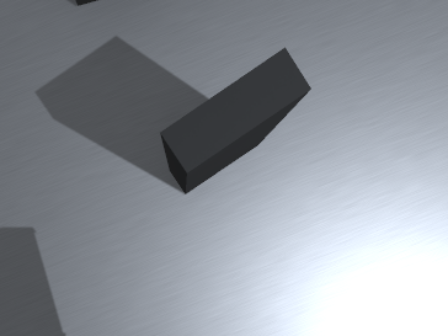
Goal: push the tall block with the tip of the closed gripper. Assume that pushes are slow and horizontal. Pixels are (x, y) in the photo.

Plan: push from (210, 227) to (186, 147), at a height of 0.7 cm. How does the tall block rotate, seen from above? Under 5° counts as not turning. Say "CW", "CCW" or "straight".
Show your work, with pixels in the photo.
In the photo, it goes mostly up.
The center of mass is at (221, 140). Projected to the push's height, it's at (214, 156).
The push's line passes left of the center of mass.
Pushing up, left of the center of mass, turns it clockwise.
Answer: CW
